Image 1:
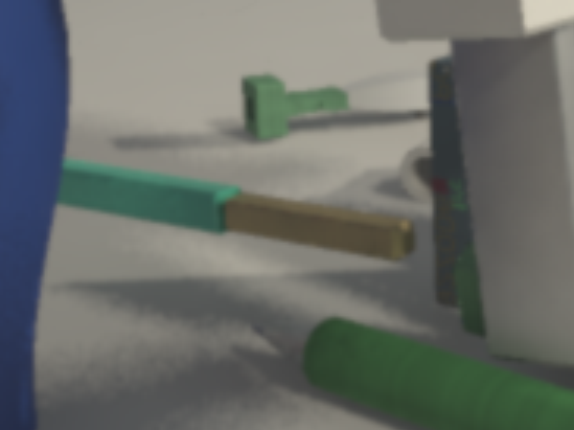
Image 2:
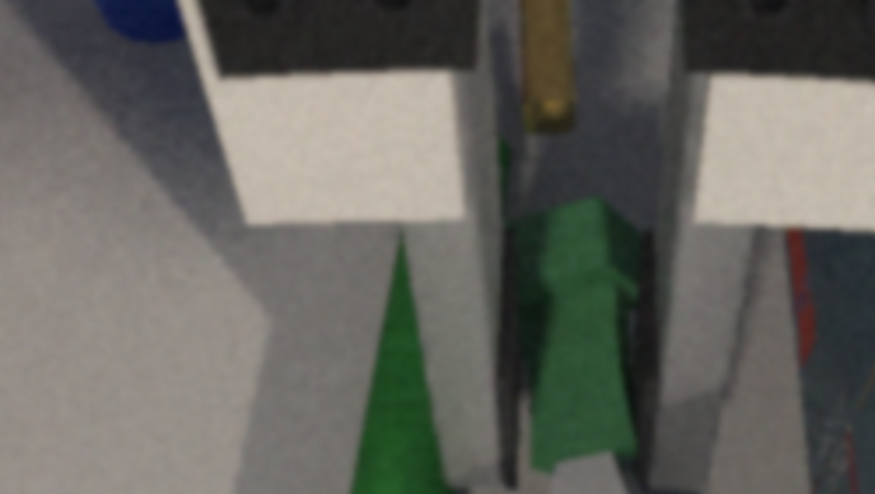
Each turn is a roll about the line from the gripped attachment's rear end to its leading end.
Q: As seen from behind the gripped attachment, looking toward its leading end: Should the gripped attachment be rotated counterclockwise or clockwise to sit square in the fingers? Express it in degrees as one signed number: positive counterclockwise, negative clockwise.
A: -24
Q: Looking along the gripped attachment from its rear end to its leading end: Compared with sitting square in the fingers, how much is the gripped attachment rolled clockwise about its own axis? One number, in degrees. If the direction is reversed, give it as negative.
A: -24
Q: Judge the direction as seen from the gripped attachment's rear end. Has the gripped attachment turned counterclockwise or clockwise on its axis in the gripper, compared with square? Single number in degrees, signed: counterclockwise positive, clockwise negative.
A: 24
